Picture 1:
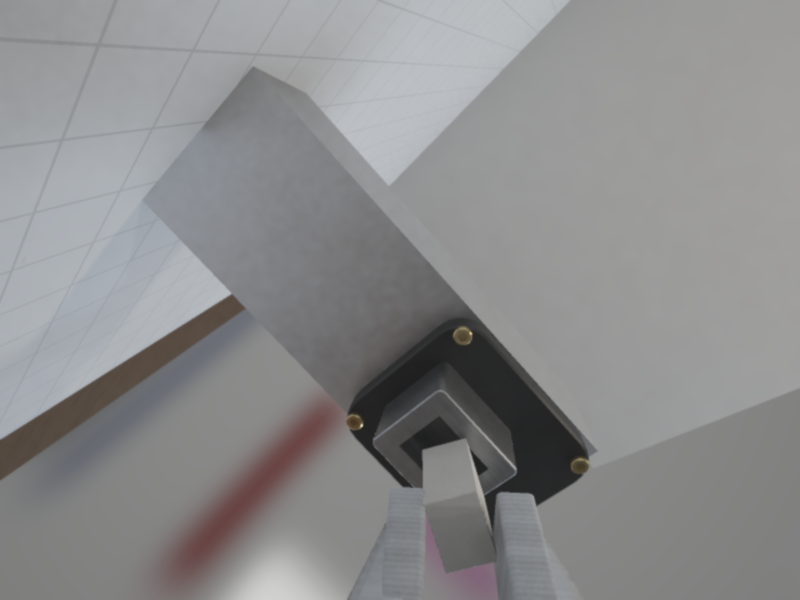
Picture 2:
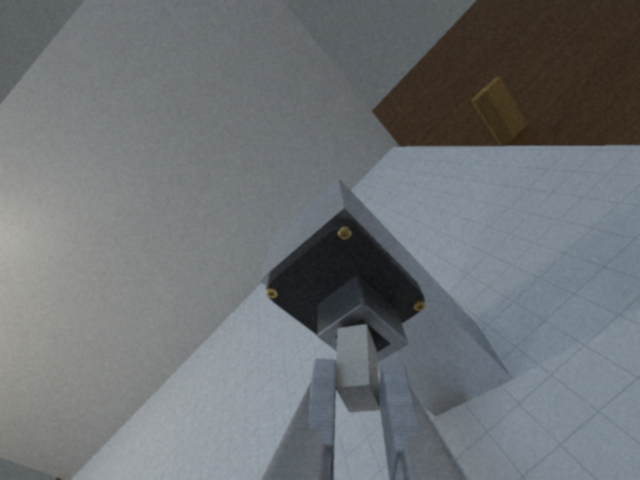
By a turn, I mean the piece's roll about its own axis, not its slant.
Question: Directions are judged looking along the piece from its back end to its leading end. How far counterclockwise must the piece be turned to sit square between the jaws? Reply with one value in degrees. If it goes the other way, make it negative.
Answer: -18.0
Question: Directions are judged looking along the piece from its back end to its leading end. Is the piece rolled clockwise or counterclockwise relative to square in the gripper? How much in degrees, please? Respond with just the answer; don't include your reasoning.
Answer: 18.0° counterclockwise
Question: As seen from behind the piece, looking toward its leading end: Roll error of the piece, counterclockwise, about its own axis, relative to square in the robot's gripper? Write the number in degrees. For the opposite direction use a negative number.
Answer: 18.0
